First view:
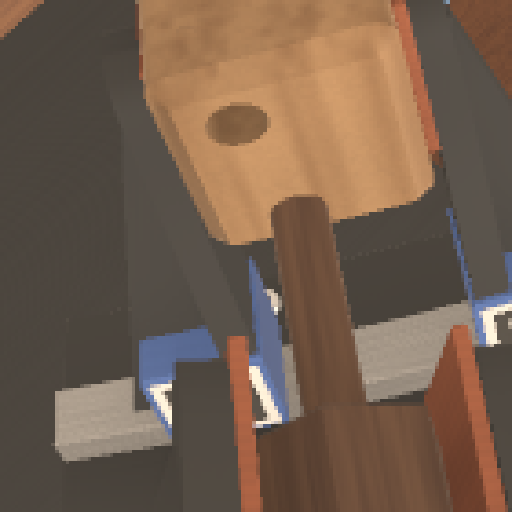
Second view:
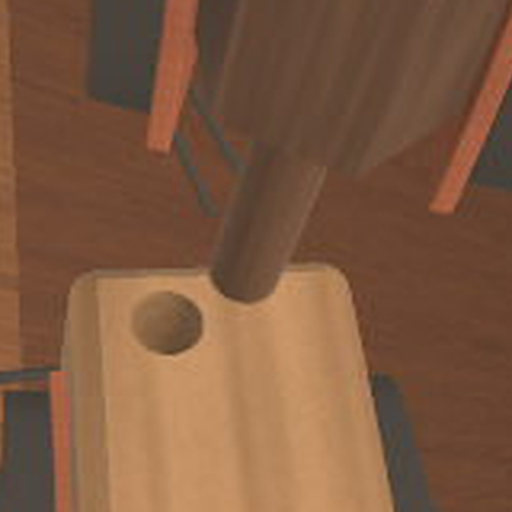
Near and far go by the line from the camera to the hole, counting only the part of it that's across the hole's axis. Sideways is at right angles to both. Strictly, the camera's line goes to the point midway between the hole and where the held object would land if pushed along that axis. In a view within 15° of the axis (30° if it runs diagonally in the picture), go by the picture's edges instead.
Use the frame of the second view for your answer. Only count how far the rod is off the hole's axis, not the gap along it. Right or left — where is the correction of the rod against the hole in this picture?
Left

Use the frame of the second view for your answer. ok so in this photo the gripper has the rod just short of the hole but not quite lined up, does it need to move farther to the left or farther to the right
farther to the left
